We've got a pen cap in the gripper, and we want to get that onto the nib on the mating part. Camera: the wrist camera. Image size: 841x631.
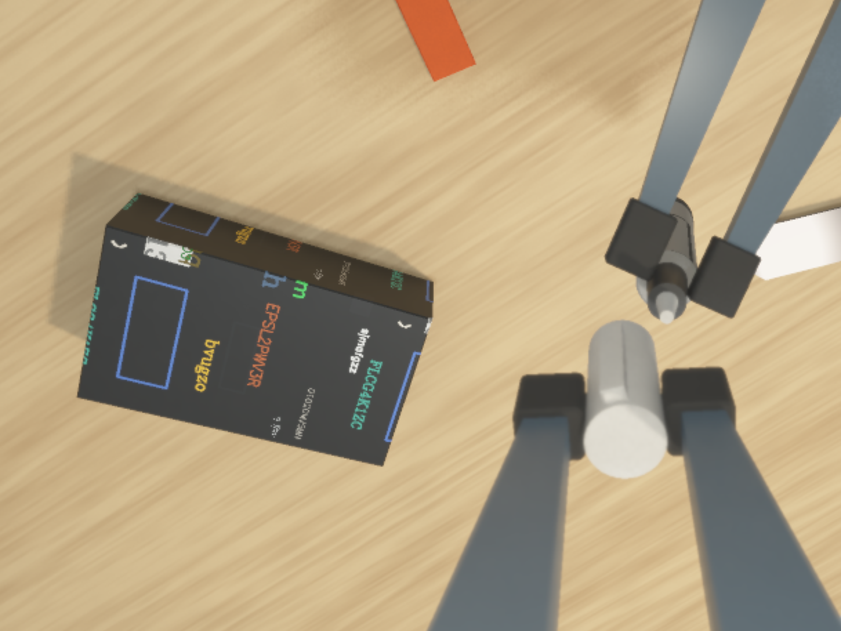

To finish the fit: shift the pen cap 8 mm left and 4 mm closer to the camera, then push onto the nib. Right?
No. That move goes the wrong way. Swing the pen cap's rear end 4° left, pivoting on its leading end. Shift the pen cap 8 mm right and 4 mm closer to the camera. Then push it straight on.
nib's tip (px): [666, 317]
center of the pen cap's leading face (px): [621, 350]
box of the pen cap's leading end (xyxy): [588, 319, 655, 380]
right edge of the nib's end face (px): [673, 317]
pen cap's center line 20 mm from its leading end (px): [623, 394]
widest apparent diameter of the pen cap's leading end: 66 px
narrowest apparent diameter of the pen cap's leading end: 61 px
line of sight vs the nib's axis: 20°
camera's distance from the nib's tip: 18.1 cm
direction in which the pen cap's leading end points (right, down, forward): [-0.04, -0.41, 0.91]
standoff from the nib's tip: 11 mm
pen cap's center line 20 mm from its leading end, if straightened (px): [616, 394]
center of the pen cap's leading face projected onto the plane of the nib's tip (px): [624, 330]
